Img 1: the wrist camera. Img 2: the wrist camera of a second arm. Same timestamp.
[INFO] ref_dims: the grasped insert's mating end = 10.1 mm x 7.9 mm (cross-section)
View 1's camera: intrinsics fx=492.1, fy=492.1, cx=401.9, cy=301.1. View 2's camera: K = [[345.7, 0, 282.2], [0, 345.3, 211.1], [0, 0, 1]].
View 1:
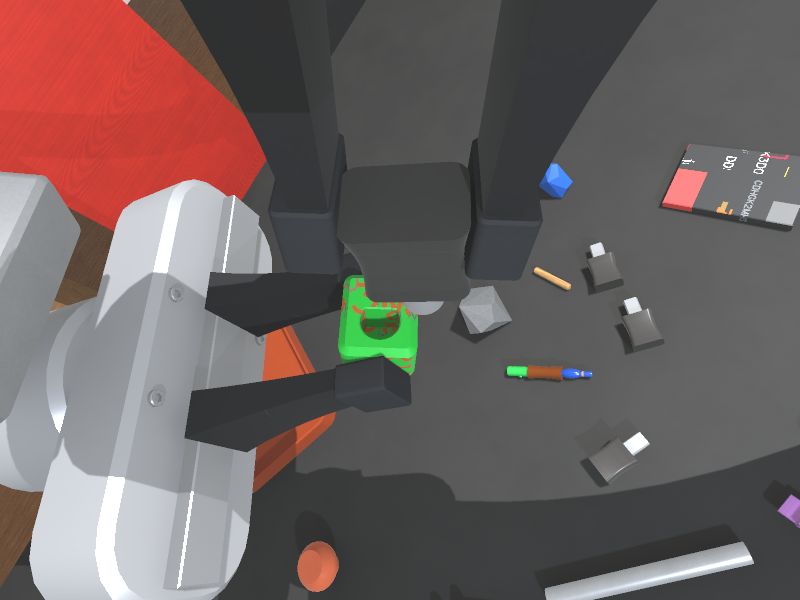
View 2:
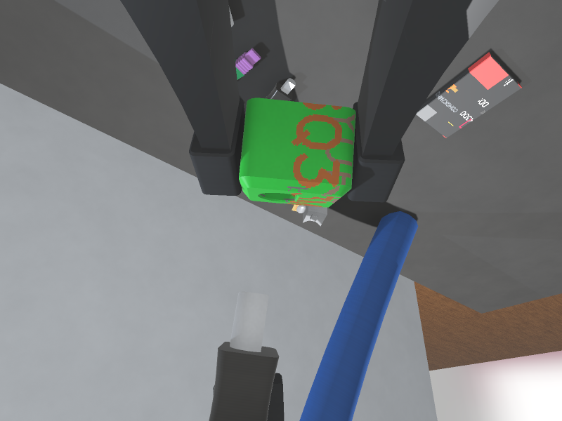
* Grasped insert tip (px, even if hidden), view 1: x=423, y=295
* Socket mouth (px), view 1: x=379, y=319
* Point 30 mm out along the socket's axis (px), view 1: x=376, y=265
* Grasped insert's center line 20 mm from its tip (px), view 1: x=414, y=254
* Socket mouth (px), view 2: x=282, y=197
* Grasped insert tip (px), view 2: x=257, y=294
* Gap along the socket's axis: 24.2 mm
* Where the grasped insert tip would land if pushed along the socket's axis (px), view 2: x=266, y=203
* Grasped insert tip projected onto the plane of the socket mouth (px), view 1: x=418, y=334

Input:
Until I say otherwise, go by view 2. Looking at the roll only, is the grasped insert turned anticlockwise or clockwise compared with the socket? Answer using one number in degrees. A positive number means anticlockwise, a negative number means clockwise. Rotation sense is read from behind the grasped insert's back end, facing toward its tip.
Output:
0.0

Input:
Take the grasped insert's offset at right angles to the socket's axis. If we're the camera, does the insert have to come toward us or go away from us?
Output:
toward us

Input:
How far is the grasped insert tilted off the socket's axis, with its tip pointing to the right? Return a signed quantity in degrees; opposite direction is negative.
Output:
+3.3

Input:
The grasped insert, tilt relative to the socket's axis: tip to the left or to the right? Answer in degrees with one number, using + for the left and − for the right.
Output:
-3.3

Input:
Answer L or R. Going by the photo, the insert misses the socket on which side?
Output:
L

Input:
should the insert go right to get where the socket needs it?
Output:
yes

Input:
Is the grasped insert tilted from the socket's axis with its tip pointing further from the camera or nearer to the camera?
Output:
Further

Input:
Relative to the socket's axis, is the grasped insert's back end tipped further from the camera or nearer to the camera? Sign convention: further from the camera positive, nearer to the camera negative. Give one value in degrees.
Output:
-8.1

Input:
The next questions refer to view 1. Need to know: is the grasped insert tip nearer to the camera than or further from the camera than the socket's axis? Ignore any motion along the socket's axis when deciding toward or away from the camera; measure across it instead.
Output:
Nearer

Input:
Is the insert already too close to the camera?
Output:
Yes
